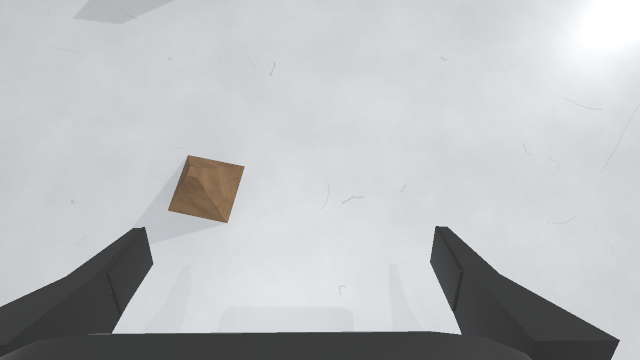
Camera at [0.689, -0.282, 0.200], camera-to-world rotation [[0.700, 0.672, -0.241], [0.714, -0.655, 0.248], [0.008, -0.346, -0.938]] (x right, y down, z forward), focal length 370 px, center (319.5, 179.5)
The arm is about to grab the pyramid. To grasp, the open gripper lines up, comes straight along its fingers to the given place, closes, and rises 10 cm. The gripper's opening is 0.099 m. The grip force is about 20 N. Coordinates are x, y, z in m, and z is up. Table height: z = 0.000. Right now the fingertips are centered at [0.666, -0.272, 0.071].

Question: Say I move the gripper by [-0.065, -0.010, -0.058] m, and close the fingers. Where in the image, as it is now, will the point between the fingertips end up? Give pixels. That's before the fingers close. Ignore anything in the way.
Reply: [202, 191]

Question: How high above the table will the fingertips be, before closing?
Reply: 0.013 m

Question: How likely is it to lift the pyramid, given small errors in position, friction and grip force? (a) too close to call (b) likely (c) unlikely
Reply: c

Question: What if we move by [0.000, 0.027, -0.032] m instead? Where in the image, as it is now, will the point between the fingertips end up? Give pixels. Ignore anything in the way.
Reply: [340, 214]

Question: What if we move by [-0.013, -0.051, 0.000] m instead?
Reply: [150, 327]
